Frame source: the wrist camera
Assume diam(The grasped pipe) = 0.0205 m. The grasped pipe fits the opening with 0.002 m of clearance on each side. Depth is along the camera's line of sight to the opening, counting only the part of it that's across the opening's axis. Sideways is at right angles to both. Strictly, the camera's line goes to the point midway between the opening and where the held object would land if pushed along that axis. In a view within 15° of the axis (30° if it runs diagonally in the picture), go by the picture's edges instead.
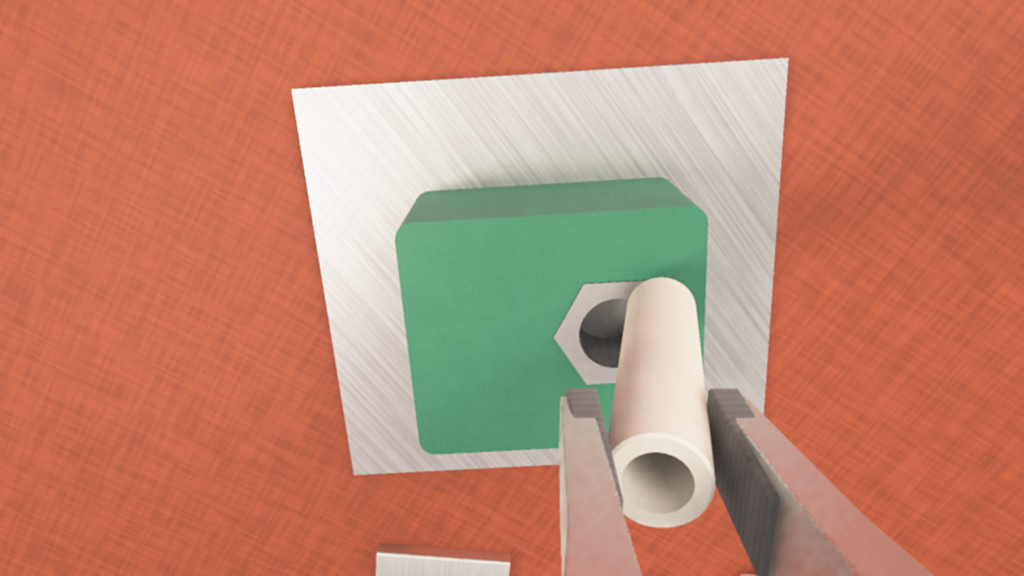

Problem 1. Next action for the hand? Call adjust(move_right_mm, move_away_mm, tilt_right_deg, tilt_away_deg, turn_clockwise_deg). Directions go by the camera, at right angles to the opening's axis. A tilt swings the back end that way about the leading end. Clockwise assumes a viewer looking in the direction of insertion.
adjust(-15.6, 5.6, 11, 5, 0)

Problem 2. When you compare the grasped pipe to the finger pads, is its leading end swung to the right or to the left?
Right
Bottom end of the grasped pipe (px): [661, 309]
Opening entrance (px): [616, 333]
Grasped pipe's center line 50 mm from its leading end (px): [659, 383]
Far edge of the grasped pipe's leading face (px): [673, 338]
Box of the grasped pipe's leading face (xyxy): [627, 277, 695, 340]
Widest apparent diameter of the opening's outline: 76 px
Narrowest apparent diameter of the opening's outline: 68 px
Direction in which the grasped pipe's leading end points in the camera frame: [0.20, -0.33, 0.92]
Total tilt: 12°
